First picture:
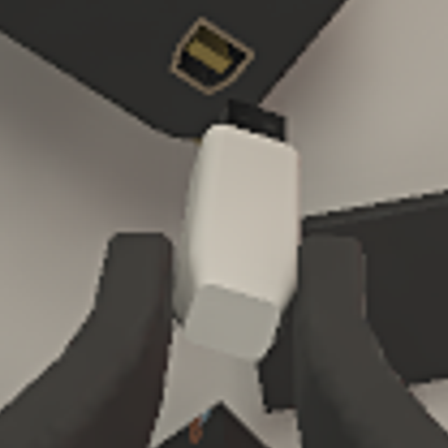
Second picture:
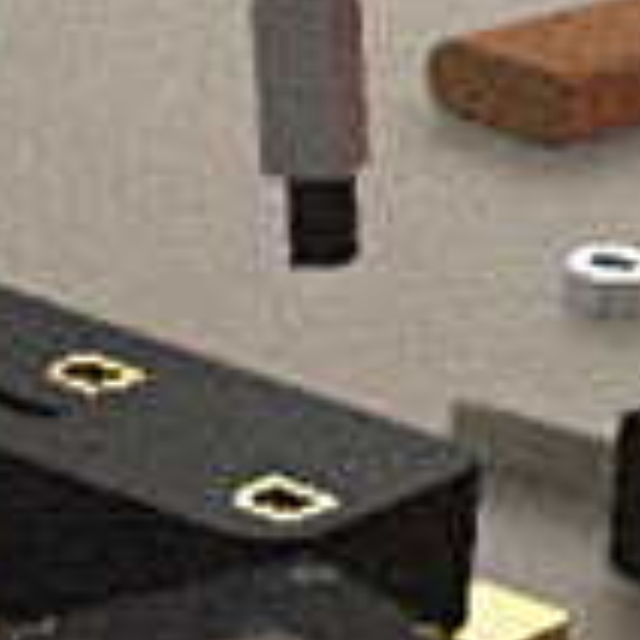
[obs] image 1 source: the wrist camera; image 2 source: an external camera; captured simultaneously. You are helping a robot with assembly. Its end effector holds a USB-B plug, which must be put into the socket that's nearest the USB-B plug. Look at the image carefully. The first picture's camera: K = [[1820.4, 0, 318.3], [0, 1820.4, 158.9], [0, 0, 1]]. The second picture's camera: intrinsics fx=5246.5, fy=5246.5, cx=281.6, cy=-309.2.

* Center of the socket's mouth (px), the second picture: (281, 500)
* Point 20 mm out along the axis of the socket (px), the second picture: (291, 350)
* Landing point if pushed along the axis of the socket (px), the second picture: (306, 490)
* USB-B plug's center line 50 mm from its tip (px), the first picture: (232, 309)
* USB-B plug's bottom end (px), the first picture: (249, 131)
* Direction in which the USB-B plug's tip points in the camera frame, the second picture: [0.06, 0.99, 0.13]
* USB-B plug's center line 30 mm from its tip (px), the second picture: (307, 28)
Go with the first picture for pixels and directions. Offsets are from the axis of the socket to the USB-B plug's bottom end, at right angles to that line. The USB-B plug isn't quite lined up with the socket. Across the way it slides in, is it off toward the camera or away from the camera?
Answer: toward
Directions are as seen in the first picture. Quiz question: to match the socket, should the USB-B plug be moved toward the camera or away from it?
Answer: Away from it
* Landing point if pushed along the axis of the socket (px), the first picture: (230, 34)
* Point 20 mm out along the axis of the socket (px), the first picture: (219, 121)
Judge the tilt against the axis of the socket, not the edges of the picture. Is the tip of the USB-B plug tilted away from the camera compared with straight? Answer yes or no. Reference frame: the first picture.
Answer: yes
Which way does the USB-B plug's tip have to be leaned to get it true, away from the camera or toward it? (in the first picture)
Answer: Toward
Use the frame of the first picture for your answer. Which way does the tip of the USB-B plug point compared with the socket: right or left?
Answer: Right
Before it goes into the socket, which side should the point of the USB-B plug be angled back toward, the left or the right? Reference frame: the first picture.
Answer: It should be angled back toward the left.
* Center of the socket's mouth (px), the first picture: (208, 59)
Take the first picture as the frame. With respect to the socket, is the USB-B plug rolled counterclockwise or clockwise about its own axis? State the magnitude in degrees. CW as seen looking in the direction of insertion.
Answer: Counterclockwise, 19°
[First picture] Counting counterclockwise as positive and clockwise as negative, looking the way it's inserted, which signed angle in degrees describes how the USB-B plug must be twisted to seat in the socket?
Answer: -19°
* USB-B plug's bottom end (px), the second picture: (321, 262)
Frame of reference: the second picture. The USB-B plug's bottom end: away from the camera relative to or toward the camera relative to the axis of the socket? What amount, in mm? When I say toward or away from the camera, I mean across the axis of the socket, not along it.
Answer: Away, 4 mm
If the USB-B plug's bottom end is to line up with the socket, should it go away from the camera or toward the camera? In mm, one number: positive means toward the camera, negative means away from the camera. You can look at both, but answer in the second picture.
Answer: 4
